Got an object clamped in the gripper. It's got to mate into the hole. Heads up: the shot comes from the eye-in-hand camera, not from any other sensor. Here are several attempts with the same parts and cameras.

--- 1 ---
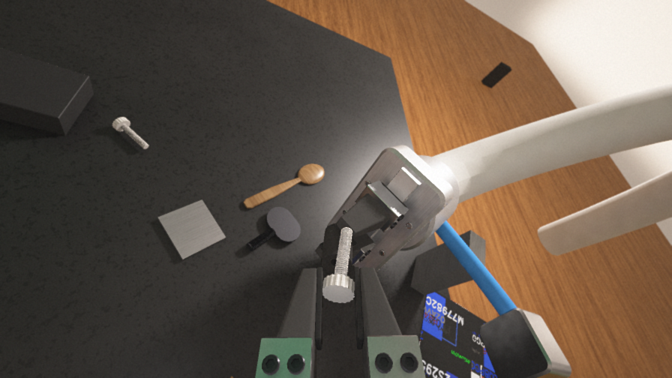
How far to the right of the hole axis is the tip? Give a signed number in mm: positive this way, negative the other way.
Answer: 4.5

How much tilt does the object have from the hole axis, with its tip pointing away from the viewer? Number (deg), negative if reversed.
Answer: 0

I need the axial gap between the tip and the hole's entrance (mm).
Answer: 0.3

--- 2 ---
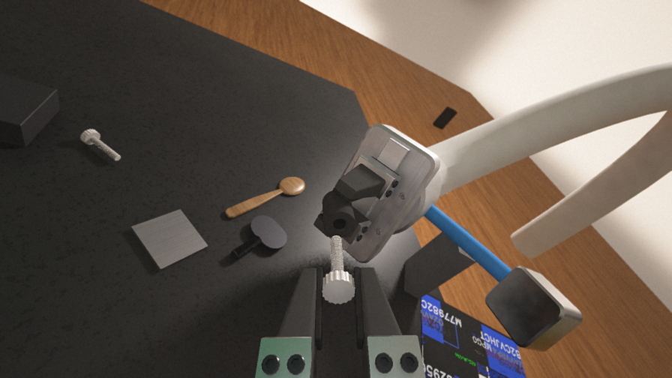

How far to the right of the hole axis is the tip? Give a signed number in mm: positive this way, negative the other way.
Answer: -2.9

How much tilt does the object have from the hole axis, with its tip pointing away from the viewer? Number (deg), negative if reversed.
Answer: 4

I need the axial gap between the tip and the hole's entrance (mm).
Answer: 12.1

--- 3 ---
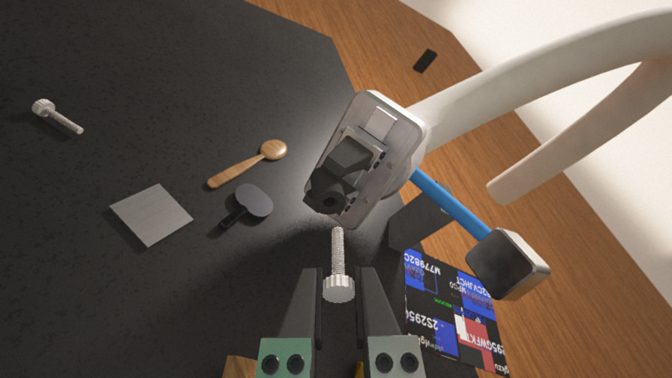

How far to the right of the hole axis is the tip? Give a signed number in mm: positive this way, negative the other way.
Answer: 1.4

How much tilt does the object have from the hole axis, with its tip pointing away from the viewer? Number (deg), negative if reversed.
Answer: 1

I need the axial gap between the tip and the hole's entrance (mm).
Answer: 19.6
